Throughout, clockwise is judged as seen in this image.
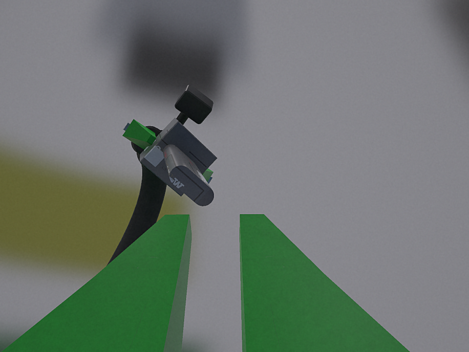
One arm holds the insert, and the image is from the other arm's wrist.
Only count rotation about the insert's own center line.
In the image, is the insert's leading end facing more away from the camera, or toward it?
toward
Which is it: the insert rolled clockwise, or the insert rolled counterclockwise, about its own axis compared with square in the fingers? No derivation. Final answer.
clockwise
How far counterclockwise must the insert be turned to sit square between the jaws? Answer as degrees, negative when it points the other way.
9
